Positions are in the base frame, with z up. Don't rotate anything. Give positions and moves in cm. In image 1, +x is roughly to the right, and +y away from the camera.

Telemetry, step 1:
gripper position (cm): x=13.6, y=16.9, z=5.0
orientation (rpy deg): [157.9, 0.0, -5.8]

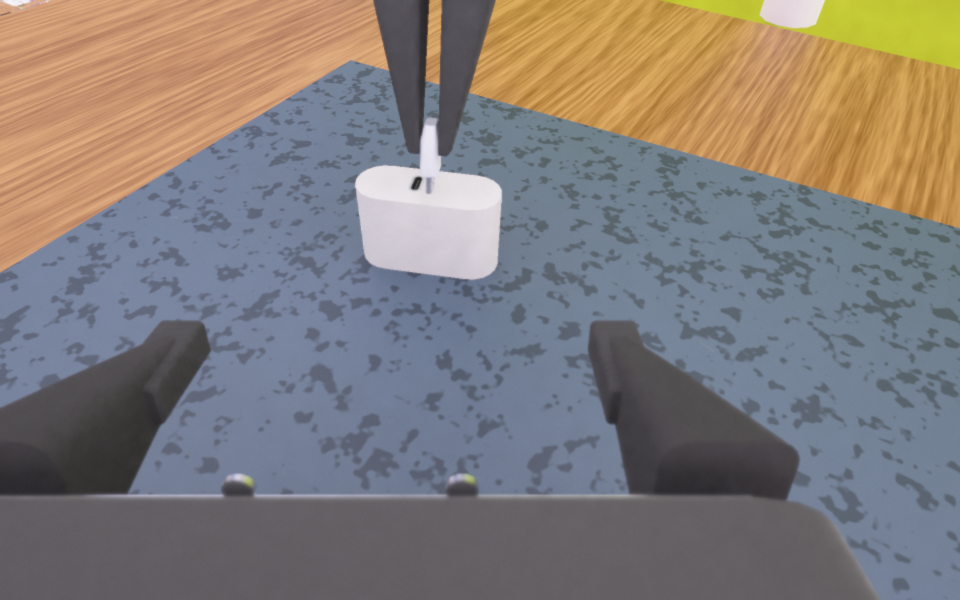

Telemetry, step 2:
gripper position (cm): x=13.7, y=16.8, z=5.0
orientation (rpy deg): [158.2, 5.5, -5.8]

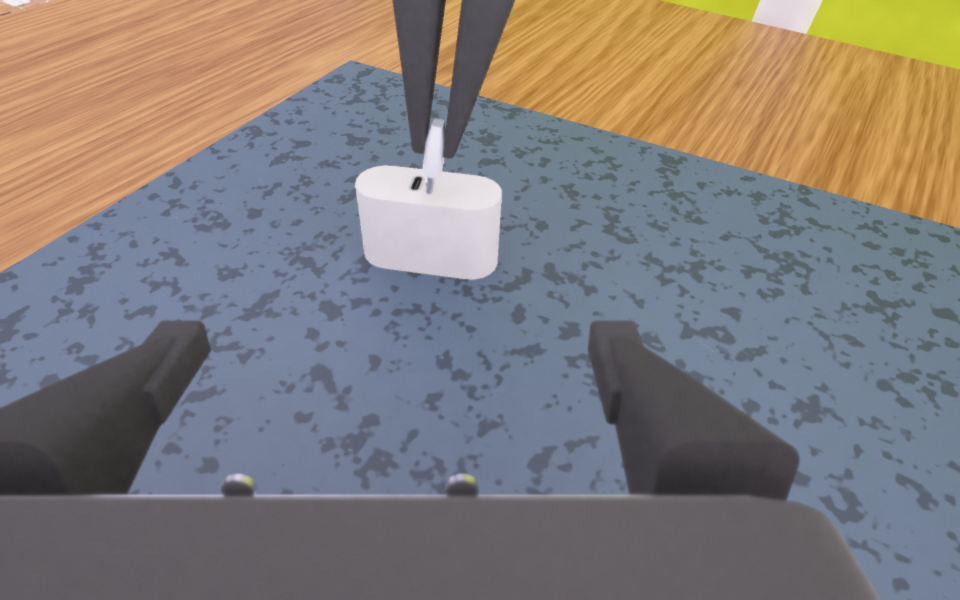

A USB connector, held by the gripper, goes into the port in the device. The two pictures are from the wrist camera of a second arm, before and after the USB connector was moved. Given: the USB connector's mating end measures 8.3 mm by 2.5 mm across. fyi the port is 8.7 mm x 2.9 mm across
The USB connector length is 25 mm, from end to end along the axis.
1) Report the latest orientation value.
[158.2, 5.5, -5.8]

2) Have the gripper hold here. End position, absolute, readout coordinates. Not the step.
x=13.7, y=16.8, z=5.0

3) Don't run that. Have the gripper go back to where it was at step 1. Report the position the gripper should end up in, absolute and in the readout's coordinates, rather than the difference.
x=13.6, y=16.9, z=5.0
